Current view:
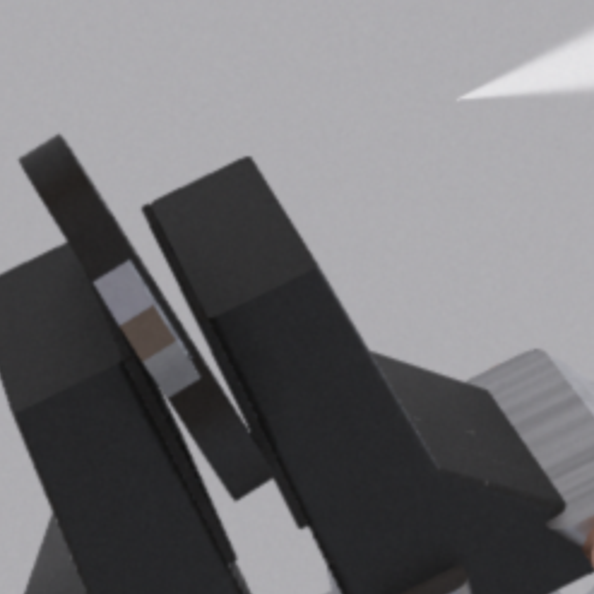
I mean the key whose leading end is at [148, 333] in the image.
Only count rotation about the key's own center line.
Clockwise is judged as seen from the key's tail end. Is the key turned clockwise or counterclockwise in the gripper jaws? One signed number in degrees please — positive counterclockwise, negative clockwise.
-6
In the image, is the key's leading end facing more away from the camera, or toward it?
toward
